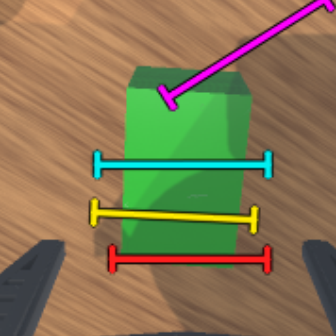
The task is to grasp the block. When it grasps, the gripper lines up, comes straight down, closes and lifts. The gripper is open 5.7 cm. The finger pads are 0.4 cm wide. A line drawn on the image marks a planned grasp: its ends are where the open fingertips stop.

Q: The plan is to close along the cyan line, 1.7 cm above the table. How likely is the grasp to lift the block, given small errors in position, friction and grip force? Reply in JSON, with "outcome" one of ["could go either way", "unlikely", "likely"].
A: {"outcome": "likely"}
